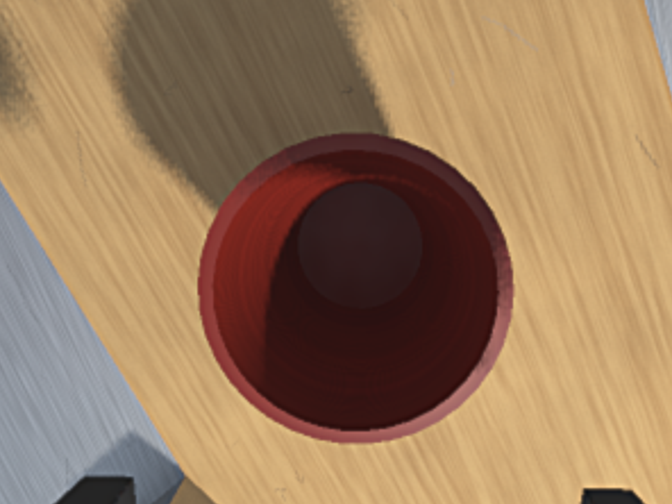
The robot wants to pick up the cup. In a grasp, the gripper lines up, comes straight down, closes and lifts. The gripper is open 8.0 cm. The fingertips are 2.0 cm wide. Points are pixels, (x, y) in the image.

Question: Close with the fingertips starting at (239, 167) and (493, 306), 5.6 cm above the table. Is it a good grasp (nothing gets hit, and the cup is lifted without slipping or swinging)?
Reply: Yes.
